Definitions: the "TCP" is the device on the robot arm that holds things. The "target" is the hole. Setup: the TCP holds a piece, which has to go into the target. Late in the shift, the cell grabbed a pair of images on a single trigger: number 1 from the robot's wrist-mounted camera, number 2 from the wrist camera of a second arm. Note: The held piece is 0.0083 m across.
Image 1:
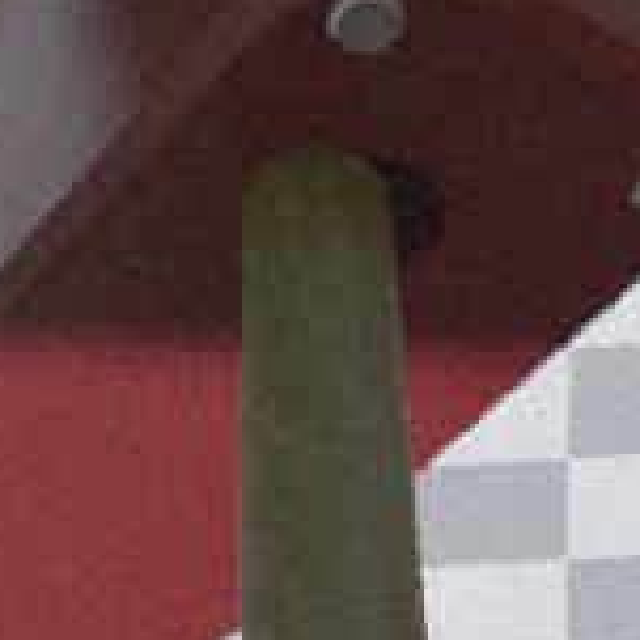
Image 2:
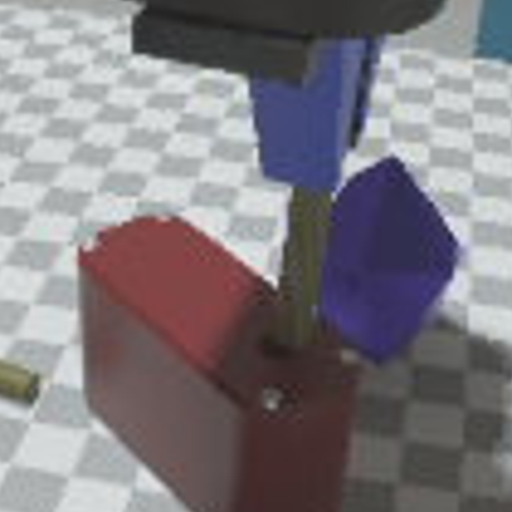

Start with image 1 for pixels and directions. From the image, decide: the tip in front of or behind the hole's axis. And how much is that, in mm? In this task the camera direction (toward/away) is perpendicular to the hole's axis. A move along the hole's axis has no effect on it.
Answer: 2.4 mm in front

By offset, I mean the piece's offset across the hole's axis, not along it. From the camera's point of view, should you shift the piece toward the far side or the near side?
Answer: The far side

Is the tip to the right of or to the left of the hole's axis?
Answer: Left

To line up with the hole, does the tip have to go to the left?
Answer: No

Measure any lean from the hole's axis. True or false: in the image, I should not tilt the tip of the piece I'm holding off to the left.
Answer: False

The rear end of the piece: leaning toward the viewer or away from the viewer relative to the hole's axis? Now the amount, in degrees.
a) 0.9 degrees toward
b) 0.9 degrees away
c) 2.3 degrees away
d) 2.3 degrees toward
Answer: d

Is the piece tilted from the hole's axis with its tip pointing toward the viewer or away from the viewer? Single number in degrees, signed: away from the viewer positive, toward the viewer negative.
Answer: 2.3
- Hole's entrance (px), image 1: (372, 216)
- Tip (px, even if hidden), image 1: (315, 196)
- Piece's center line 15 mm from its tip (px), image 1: (322, 392)
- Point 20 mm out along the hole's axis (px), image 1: (413, 498)
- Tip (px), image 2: (290, 338)
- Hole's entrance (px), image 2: (277, 347)
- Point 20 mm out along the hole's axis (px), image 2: (284, 268)
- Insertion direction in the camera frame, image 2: [-0.02, 0.83, 0.55]
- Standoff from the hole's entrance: 0.4 mm
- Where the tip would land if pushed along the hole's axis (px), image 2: (290, 339)
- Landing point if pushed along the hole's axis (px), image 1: (314, 191)

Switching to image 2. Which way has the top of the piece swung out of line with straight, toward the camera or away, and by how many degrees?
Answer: Away from the camera, 2.6°
